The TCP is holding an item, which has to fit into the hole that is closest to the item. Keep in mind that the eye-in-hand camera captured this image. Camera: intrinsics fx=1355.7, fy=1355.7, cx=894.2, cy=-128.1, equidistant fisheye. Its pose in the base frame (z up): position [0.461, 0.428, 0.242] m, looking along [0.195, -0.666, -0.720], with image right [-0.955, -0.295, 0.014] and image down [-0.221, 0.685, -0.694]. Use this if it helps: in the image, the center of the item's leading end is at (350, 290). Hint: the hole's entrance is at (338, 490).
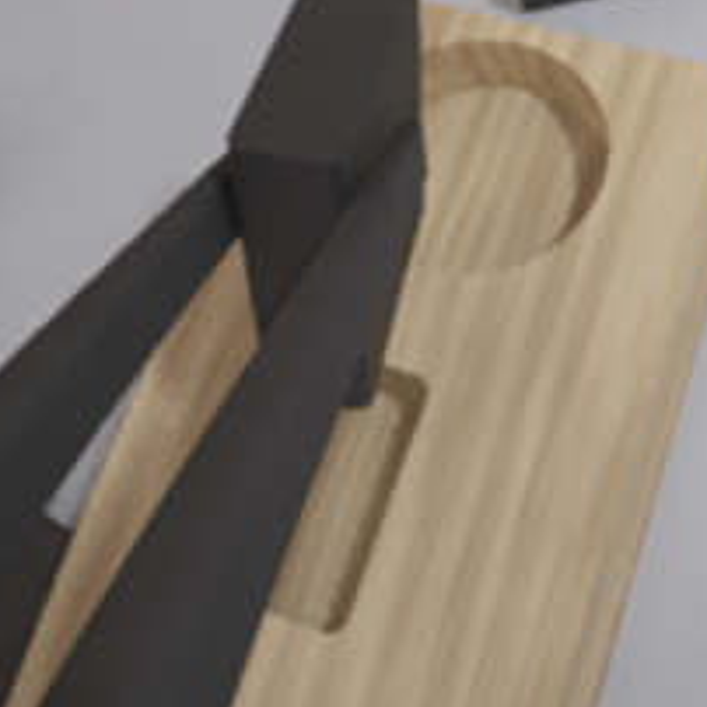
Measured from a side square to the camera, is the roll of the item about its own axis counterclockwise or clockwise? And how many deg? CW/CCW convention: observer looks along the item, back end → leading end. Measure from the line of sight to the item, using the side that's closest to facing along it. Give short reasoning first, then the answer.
Across its leading end, its midline runs from (300, 282) to (401, 297)
Square to the camera, that would run from (298, 293) to (401, 286)
So it's rolled about 17° clockwise
Answer: clockwise, 17°

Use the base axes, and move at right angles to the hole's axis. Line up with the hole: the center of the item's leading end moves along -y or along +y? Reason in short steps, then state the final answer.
Move right ≈ -7.5 mm, along [-0.95, -0.30, -0.07]
Move down in the image ≈ 21.0 mm, along [-0.29, 0.96, -0.01]
y: -7.5 × -0.3 + 21.0 × 0.96 = 22.4 mm
Answer: +y

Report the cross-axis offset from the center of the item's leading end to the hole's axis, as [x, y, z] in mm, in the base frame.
[0.9, 22.3, 0.3]

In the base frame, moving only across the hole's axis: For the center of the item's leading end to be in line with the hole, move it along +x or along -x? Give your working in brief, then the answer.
Move right ≈ -7.5 mm, along [-0.95, -0.30, -0.07]
Move down in the image ≈ 21.0 mm, along [-0.29, 0.96, -0.01]
x: -7.5 × -0.95 + 21.0 × -0.29 = 1.0 mm
Answer: +x

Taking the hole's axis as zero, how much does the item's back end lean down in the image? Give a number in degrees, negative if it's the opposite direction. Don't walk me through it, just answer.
-21

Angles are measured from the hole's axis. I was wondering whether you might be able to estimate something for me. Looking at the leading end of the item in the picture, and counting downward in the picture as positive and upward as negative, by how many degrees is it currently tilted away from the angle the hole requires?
+21°

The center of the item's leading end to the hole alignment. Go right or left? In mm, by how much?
left, 7.5 mm

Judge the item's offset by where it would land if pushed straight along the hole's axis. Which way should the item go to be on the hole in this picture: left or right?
left

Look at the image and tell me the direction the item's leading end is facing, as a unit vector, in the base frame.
[0.05, 0.37, -0.93]

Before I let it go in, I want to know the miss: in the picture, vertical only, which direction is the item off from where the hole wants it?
Up

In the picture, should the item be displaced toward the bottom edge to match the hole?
Yes

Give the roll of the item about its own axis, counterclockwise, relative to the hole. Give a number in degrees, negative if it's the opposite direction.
+13

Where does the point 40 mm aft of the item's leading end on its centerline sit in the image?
(331, 66)

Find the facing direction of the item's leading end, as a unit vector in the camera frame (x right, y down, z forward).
[-0.17, 0.89, 0.43]

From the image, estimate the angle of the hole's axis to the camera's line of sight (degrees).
23°

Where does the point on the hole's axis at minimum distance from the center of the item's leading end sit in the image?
(272, 415)

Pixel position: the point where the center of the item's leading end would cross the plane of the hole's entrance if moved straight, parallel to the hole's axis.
(402, 379)

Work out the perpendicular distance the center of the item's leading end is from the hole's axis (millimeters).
22.3 mm
